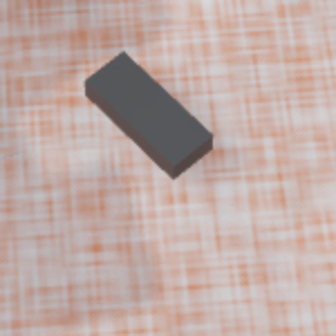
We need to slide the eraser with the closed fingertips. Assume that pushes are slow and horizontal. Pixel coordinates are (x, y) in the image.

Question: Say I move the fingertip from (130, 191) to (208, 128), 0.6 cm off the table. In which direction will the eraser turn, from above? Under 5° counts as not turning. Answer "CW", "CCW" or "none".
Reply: CCW
